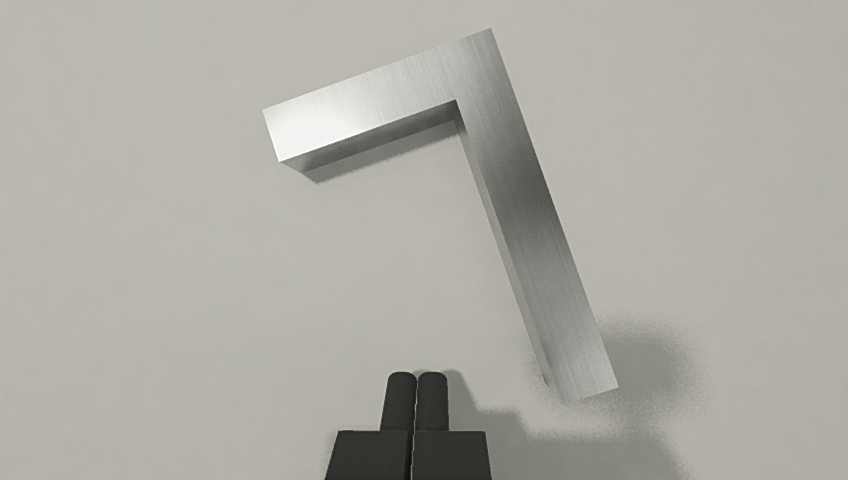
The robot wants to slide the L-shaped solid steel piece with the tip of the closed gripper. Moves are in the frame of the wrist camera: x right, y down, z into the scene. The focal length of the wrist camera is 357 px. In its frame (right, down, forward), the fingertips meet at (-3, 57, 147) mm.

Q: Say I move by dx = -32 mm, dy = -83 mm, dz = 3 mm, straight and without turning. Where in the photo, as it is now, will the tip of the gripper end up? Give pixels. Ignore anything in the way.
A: (343, 178)

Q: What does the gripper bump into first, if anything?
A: Nothing
